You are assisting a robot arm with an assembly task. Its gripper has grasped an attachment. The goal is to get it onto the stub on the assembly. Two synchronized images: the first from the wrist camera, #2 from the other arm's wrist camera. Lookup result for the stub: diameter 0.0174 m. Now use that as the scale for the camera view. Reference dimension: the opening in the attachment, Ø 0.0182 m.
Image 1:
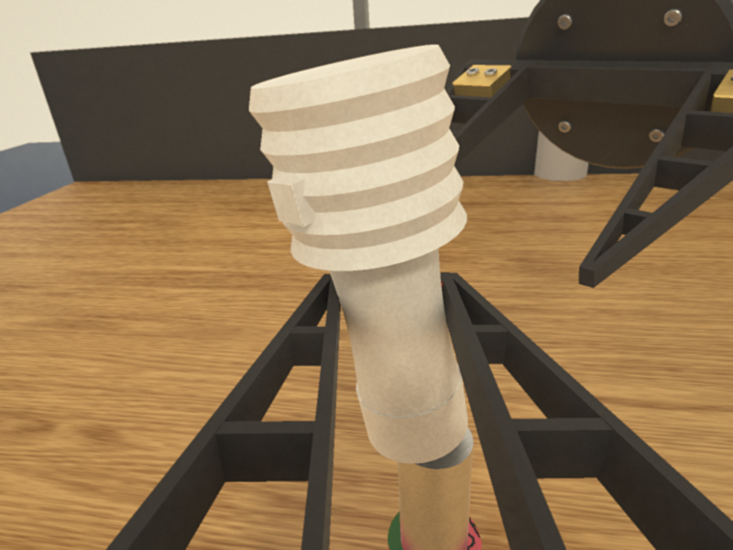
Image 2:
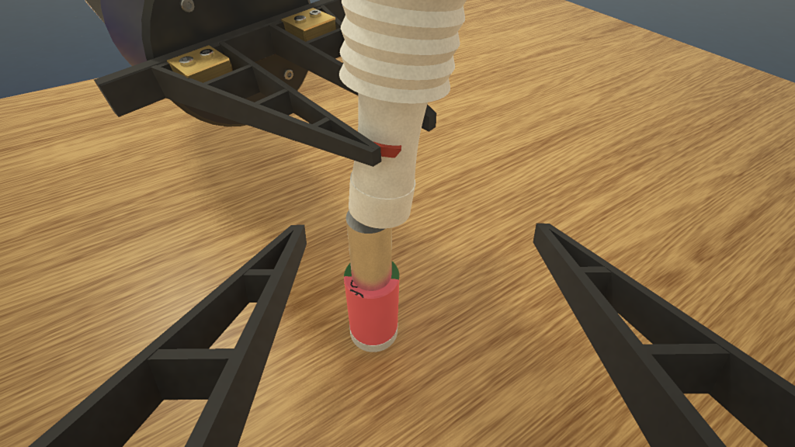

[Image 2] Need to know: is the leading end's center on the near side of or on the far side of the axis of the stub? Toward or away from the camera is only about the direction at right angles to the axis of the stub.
far side

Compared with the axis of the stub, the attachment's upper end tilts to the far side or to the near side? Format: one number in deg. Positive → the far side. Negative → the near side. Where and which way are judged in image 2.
5

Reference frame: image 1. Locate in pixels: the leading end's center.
(417,423)

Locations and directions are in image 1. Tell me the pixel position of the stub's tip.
(434,438)

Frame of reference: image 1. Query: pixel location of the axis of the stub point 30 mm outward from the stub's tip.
(434,328)

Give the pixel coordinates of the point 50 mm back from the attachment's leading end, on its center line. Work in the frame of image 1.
(376,223)

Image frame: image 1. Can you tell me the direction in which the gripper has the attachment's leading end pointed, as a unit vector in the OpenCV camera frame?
[0.20, 0.88, 0.44]

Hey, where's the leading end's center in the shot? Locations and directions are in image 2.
(379,208)

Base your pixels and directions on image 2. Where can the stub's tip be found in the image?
(369,216)

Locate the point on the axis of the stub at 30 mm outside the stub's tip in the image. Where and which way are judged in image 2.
(366,150)

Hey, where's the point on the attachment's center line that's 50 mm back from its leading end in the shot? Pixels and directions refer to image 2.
(395,75)

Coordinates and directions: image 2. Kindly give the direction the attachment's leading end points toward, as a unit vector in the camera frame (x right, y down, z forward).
[-0.12, 0.76, 0.64]

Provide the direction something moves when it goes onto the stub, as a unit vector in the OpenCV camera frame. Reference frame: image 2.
[-0.02, 0.70, 0.71]

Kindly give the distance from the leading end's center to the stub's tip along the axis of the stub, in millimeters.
3.0 mm

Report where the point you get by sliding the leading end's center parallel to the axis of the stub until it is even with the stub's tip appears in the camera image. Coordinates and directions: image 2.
(379,214)

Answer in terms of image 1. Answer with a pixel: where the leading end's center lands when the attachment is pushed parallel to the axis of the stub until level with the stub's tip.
(417,433)

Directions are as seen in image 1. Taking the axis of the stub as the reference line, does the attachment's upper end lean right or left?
left

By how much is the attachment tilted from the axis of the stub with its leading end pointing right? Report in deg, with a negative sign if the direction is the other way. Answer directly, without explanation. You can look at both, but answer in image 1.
8
